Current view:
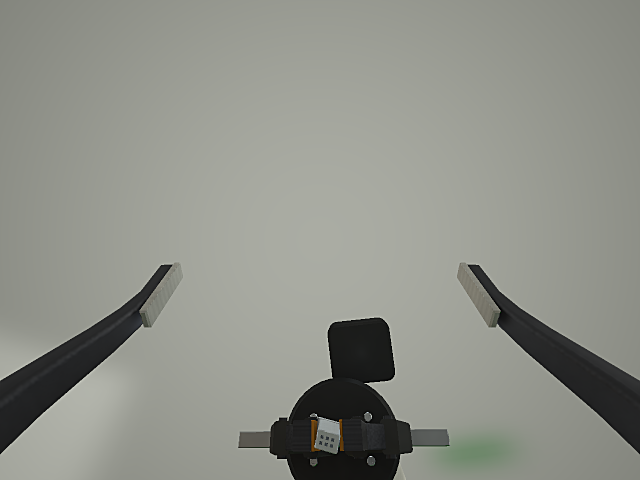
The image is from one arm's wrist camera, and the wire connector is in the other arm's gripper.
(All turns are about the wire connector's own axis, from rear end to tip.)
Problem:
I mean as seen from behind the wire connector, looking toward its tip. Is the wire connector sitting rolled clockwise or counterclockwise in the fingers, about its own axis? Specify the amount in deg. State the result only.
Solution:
counterclockwise, 16°
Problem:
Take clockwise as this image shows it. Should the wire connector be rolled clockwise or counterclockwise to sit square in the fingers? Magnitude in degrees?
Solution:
counterclockwise, 16°
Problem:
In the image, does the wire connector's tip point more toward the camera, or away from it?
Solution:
toward
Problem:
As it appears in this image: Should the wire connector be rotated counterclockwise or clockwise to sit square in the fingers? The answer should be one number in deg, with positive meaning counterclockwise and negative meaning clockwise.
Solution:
+16
